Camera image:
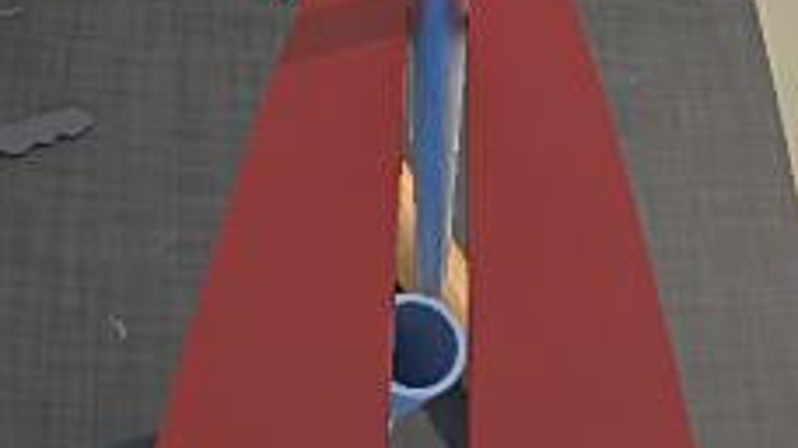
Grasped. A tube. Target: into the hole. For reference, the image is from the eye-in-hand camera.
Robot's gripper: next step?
Tilt the tube's tail end 17° right and 4° up in the image, pivoting on its tip. Move the tube 7.1 mm down in the image. Then push it straight in.
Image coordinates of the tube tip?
(431, 282)
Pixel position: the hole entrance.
(414, 344)
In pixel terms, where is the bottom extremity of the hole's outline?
(414, 388)
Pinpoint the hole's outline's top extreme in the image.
(415, 301)
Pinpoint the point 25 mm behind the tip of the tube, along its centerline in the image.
(432, 238)
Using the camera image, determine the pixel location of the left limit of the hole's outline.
(370, 341)
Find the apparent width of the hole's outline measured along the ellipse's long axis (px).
91
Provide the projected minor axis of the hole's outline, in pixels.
84
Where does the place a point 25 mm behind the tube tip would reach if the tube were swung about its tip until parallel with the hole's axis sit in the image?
(491, 227)
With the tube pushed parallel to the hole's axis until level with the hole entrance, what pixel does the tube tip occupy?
(413, 299)
